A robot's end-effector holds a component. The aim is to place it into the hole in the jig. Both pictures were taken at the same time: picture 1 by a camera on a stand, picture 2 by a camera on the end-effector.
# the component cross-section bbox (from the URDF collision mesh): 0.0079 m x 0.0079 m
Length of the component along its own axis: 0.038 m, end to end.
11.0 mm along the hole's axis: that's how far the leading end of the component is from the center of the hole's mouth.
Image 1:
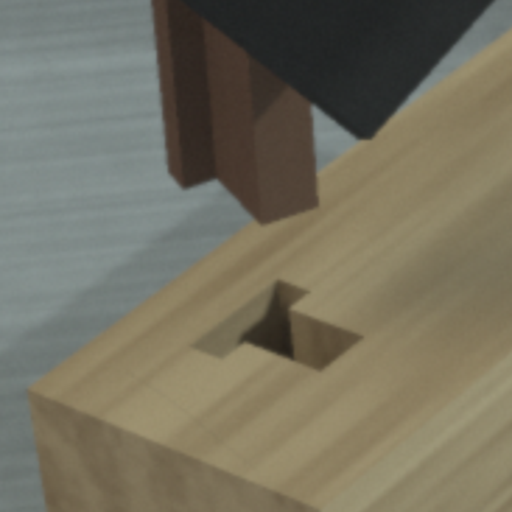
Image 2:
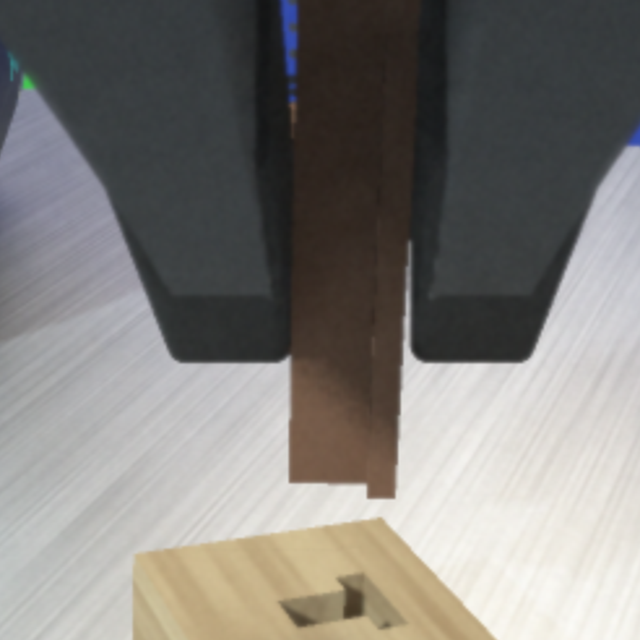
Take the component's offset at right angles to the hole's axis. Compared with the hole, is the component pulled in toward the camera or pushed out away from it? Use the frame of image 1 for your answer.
Pulled in
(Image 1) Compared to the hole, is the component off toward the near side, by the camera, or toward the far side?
Toward the near side, 0.7 mm.
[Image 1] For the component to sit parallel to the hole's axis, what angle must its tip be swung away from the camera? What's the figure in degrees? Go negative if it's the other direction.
-1.3
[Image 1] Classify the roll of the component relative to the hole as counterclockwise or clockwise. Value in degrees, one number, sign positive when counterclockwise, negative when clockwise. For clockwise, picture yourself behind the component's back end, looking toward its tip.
-24.0
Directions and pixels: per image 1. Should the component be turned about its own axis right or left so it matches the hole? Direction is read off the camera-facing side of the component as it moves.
right
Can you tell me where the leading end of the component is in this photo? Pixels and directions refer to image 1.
[259, 184]
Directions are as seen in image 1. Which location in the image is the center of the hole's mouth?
[287, 333]
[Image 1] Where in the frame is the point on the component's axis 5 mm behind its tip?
[253, 111]
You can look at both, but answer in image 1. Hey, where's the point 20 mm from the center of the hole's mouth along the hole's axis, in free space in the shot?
[255, 42]
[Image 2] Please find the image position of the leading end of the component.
[341, 473]
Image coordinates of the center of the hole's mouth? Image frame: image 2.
[337, 605]
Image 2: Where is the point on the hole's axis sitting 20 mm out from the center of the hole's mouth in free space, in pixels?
[354, 366]
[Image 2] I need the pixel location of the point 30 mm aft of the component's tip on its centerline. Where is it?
[355, 69]
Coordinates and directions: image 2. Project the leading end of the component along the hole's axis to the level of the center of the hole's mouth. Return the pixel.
[332, 599]
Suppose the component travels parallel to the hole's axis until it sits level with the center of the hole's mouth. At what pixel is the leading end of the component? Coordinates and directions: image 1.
[277, 340]
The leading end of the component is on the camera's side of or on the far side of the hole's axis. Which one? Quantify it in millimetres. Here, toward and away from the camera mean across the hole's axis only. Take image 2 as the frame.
far side, 0.9 mm
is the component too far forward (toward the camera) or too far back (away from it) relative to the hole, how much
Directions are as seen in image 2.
too far back, 0.9 mm
